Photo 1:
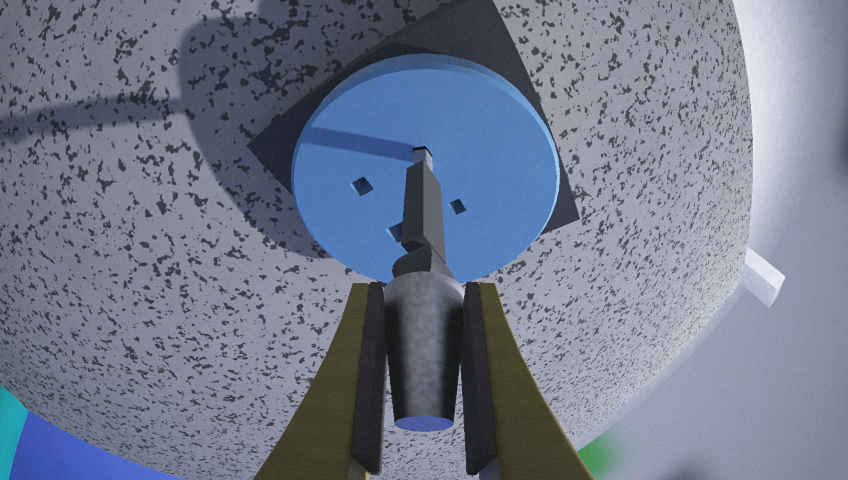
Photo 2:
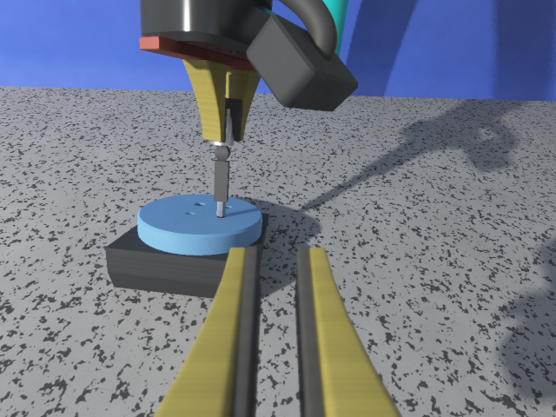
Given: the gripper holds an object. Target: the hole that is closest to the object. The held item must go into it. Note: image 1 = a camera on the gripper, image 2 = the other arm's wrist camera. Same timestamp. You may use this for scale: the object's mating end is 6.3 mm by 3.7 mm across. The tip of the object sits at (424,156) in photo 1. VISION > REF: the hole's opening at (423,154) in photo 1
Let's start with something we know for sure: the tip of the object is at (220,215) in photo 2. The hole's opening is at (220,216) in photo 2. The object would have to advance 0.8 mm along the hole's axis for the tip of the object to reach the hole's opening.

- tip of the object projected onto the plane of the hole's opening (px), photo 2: (220,216)
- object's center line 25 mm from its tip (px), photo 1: (424,205)
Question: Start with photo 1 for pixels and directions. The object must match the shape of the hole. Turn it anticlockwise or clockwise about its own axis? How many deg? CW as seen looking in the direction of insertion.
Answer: 0.0 deg
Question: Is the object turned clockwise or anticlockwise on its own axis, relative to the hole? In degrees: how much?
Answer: 0.0 deg
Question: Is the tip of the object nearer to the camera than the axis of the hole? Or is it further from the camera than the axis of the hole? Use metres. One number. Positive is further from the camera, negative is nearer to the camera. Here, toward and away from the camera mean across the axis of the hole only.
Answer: 0.0001
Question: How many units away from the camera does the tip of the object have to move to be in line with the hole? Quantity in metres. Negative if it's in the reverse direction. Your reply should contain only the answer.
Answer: -0.0001
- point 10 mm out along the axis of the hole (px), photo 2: (221,204)
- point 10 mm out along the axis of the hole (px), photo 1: (423,171)
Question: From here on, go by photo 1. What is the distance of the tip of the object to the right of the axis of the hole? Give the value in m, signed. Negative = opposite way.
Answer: 0.0002
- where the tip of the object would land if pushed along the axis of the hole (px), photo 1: (424,154)
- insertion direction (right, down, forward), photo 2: [-0.09, 0.94, 0.32]
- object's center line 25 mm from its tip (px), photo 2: (221,183)
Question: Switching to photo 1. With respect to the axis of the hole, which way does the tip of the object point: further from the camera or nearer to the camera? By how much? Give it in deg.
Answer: 0.0 deg
